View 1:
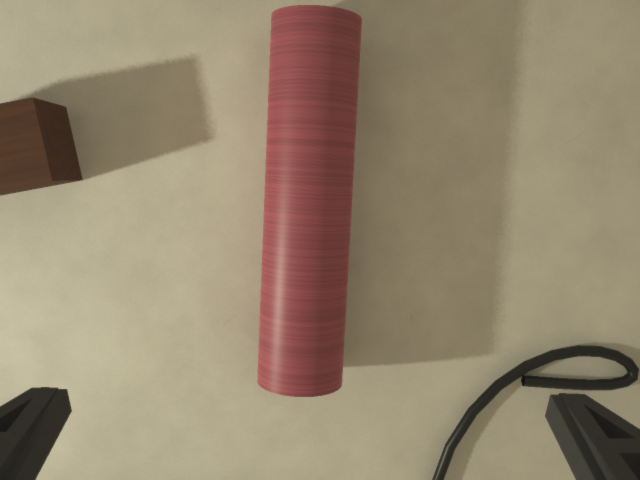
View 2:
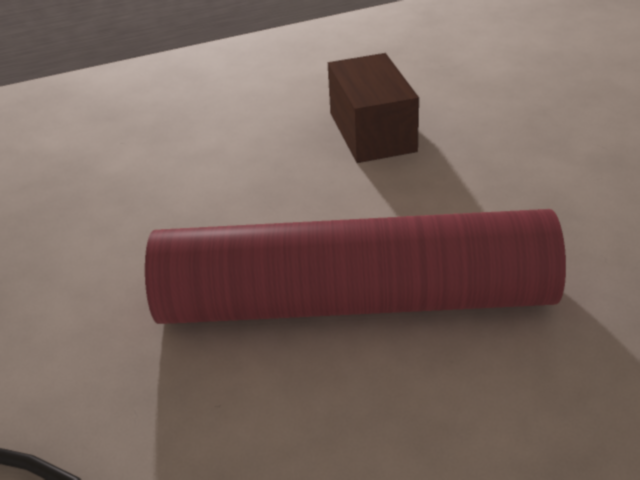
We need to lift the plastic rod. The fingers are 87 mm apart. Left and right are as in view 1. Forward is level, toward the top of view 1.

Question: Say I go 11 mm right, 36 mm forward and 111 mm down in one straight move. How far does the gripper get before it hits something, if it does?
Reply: All the way
